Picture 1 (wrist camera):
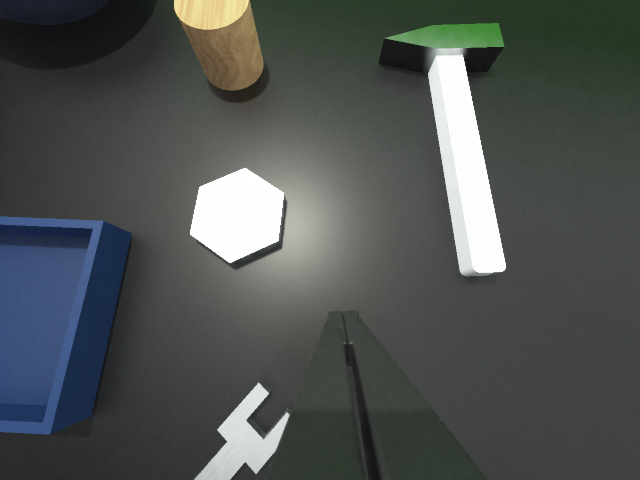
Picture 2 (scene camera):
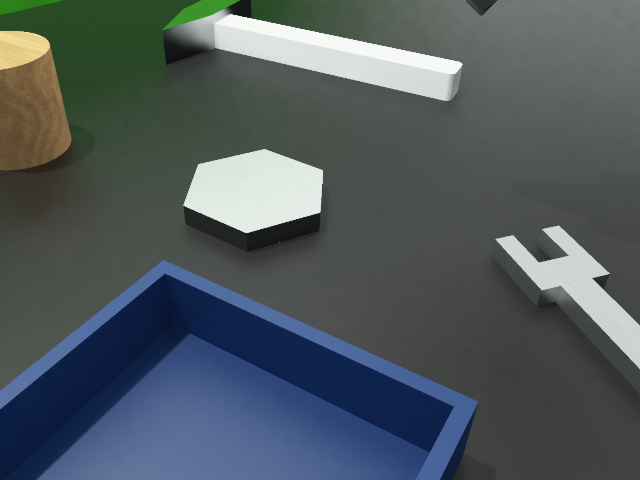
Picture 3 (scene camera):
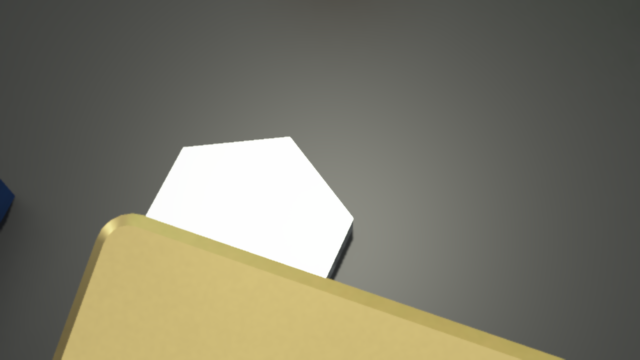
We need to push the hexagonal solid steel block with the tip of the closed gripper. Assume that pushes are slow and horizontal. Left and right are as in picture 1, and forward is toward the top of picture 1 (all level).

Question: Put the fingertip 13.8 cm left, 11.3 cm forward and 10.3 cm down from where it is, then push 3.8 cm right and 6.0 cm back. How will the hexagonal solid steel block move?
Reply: It slides, and turns counterclockwise by about 30° (seen from above).
